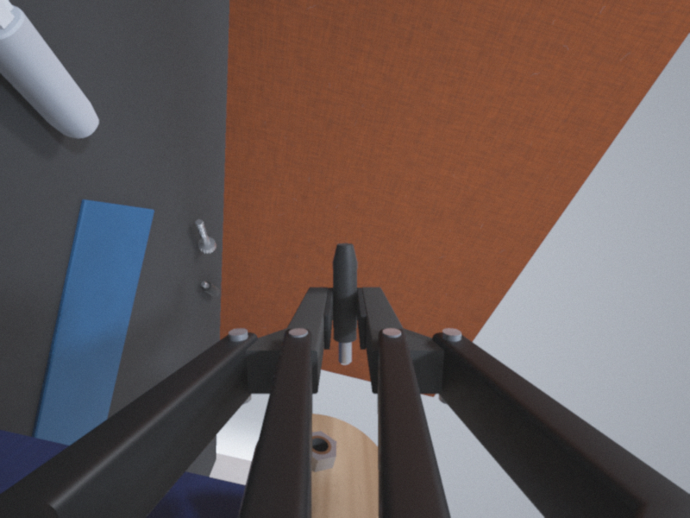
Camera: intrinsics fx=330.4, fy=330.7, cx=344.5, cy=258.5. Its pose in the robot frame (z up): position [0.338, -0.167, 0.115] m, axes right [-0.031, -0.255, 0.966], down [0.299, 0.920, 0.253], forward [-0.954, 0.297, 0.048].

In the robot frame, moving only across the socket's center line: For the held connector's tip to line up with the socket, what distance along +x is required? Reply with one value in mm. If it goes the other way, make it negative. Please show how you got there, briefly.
Move right ≈ -0.7 mm, along [0.13, -0.02, 0.99]
Move farther from the camera ≈ -36.3 mm, along [-0.98, 0.13, 0.13]
x: -0.7 × 0.13 + -36.3 × -0.98 = 35.5 mm
So: 35.5

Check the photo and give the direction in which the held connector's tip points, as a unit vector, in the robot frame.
[0.11, 0.96, 0.26]

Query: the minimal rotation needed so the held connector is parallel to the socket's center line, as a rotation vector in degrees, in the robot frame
[-15, 2, -1]

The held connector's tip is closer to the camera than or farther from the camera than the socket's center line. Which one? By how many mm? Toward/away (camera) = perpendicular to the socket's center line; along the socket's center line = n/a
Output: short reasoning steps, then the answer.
Tip at [345, 362], socket at [319, 444]
Gap along the axis ≈ 11.0 mm
Pushed straight in, it lands at [338, 385]
Its miss has a component of 60.6 px farther from the camera
Scale that way ≈ 1.67 px/mm
Offset = 60.6 / 1.67 = 36.3 mm
So: Farther, 36.3 mm

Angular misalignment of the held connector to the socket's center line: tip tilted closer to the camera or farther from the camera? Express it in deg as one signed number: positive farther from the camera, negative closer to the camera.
3
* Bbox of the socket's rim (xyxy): [310, 437, 328, 452]
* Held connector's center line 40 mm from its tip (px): [345, 269]
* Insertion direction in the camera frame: [-0.26, 0.95, 0.17]
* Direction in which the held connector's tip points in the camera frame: [0.00, 0.98, 0.19]
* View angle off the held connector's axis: 62°
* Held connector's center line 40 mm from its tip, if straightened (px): [370, 272]
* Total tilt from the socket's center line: 15°
